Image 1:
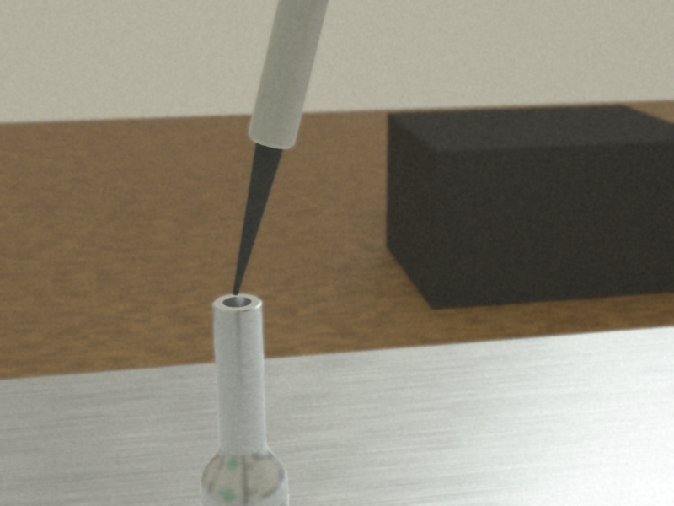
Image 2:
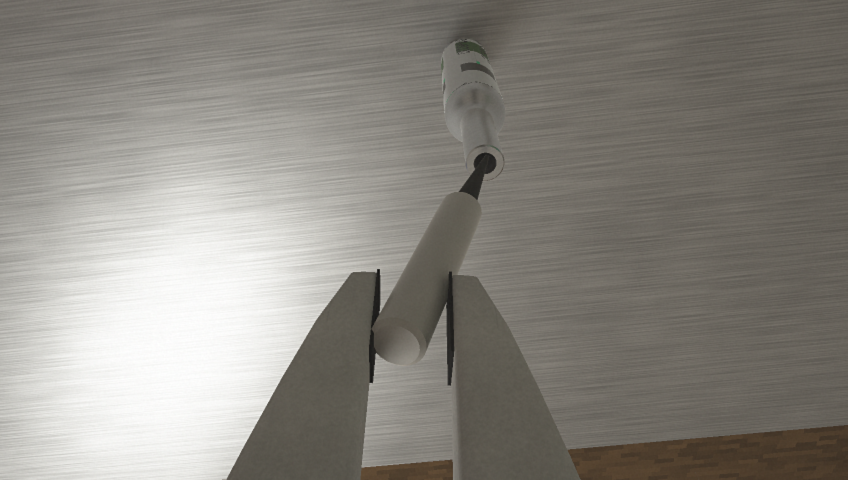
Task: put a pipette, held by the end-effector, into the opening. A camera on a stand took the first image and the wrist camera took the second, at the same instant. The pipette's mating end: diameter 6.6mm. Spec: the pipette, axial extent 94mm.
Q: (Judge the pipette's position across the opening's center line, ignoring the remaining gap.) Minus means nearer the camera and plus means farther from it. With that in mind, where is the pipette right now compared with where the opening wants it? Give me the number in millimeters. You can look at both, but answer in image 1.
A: -3.5 mm
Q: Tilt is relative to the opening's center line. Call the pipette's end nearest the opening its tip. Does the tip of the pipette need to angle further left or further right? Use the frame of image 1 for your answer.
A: Further right
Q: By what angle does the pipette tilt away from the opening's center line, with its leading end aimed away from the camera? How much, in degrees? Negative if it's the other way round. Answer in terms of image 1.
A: -0.3
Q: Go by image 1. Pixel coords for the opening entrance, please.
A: (237, 302)
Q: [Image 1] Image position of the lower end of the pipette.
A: (235, 294)
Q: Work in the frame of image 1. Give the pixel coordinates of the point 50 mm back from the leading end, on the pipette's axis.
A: (283, 87)
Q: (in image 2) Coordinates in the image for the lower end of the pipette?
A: (487, 156)
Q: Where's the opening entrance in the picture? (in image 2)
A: (485, 163)
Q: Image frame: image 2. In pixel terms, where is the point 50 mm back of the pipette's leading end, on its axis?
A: (450, 233)
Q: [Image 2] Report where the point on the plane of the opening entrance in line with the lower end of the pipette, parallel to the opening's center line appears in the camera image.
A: (486, 152)
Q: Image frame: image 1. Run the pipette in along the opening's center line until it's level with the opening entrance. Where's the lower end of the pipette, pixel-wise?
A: (235, 307)
